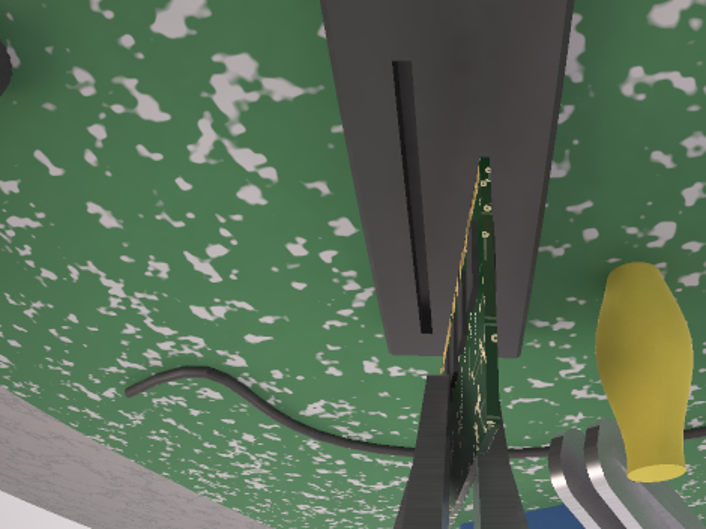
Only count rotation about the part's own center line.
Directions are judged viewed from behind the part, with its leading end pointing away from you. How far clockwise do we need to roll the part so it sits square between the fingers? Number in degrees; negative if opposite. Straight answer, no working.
-6
